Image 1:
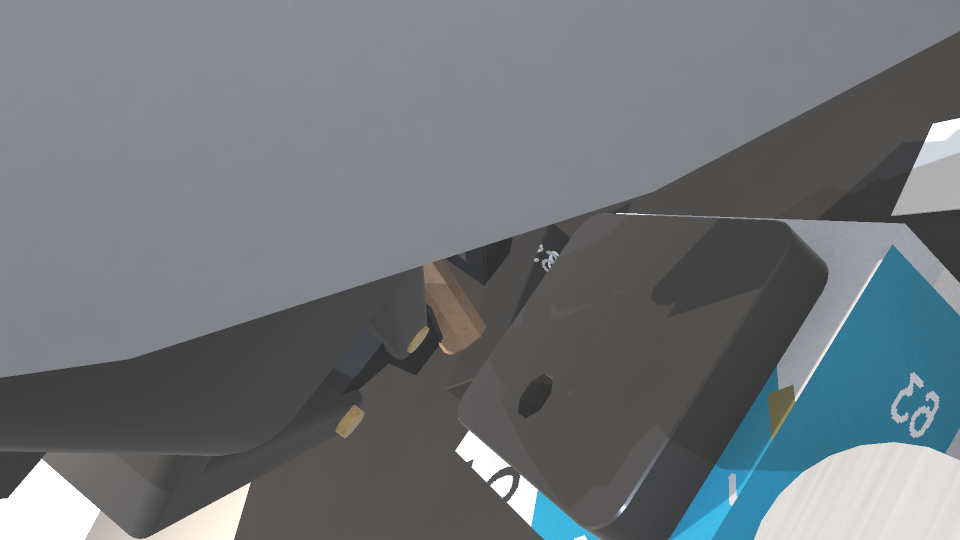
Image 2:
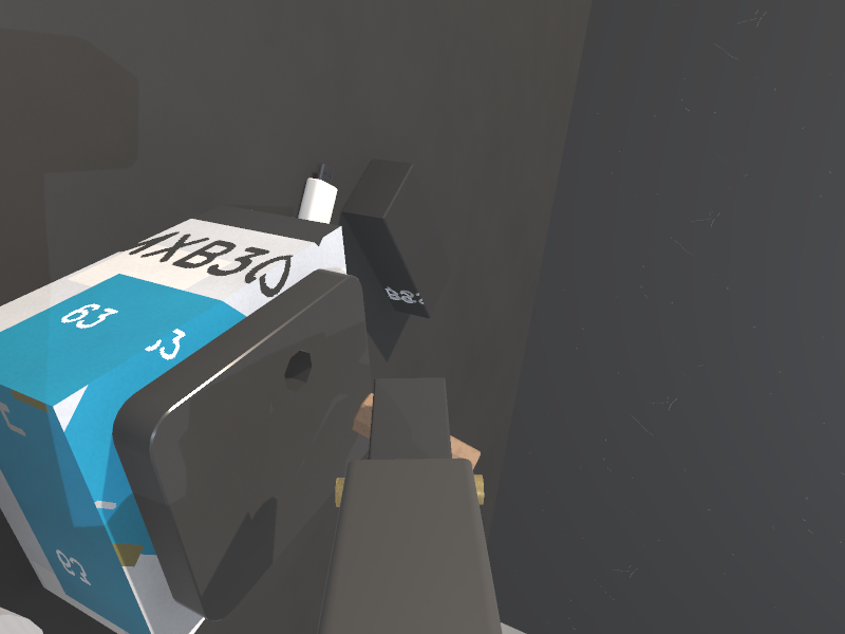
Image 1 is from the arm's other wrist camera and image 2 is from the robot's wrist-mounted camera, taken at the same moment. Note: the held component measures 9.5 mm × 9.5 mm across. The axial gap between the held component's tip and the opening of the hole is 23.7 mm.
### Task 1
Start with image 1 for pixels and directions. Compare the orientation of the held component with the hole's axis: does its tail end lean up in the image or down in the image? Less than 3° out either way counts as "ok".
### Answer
up
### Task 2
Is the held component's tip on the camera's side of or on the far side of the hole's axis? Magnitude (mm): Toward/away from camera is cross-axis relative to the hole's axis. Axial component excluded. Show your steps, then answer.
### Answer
Image 1: leading end at (466, 341), hole at (535, 395)
Image 2: leading end at (361, 410), hole at (298, 370)
Let g be the gap along the axis, d the offset away from image 1's camera, and s the offset downward in image 1
s ≈ -0.7 mm
In image 1 it looks 17.8 mm out along the axis: 0.88 g + 0.48 d = 17.8
In image 2 it looks 4.6 mm across the axis (down is positive): -0.64 d - 0.76 s = 4.6
Solving: g = 23.7 mm, d = -6.4 mm
=> camera's side, 6.4 mm
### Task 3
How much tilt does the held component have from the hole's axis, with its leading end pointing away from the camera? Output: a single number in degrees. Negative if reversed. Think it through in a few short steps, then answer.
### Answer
If it were straight, the held component would be seen about 68° from end-on
It's seen about 75° from end-on
Its tail end leans 75 - 68 = 7° away from the camera, so its leading end points towards the camera
=> -7
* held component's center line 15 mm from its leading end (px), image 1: (426, 281)
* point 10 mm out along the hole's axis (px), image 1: (502, 371)
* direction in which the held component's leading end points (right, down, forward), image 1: [0.53, 0.83, 0.19]
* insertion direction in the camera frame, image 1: [0.74, 0.58, 0.34]
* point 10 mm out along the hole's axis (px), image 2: (329, 380)
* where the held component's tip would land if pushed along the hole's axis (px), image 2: (283, 385)
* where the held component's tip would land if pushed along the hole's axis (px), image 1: (548, 401)
